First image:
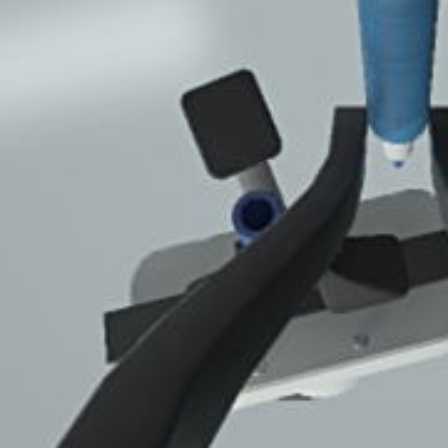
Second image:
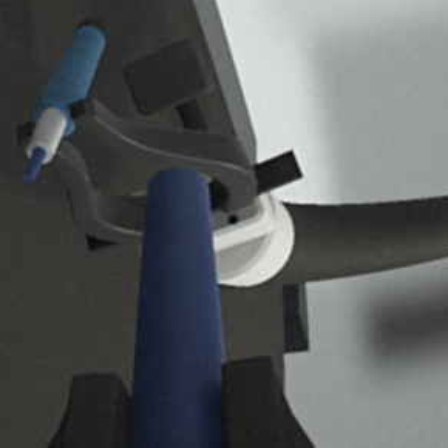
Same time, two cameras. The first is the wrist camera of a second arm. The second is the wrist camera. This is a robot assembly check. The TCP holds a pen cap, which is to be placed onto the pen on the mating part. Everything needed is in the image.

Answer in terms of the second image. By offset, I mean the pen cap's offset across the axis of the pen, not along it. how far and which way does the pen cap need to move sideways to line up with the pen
30.6 mm left
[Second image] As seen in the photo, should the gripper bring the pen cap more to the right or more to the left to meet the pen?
It should bring it more to the left.
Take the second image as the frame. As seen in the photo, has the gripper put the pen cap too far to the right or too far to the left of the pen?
It has put it too far to the right.
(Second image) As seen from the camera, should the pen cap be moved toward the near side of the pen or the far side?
far
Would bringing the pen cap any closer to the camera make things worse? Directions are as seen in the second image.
Yes
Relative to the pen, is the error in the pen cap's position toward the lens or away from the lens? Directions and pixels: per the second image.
Toward the lens
